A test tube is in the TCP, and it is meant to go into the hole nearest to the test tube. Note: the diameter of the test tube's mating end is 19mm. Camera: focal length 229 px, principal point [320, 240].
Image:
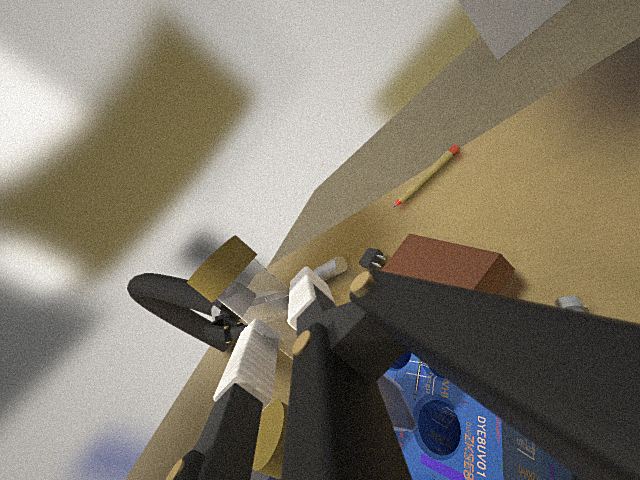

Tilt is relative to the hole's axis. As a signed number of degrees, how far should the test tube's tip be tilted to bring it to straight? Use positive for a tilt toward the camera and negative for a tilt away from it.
-3°
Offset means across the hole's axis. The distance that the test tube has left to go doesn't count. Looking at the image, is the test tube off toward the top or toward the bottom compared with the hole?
It's off toward the bottom of the image.
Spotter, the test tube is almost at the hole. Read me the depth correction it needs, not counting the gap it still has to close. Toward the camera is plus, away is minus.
+3 mm
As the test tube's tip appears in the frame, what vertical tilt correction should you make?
Tip tilted up
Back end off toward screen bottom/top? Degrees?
Toward screen top, 8°
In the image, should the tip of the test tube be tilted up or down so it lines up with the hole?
up
